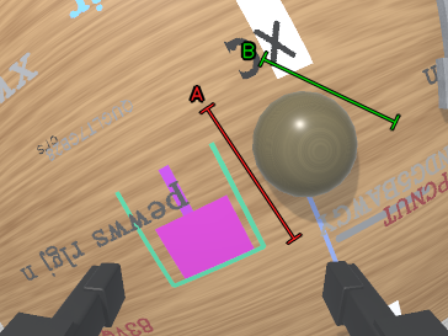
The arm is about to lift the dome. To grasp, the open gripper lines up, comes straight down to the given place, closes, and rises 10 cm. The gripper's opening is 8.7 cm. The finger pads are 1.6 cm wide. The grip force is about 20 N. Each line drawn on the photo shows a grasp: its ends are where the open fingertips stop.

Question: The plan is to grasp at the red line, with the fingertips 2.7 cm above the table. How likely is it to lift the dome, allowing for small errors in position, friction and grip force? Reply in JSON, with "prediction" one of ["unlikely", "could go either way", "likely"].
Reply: {"prediction": "unlikely"}
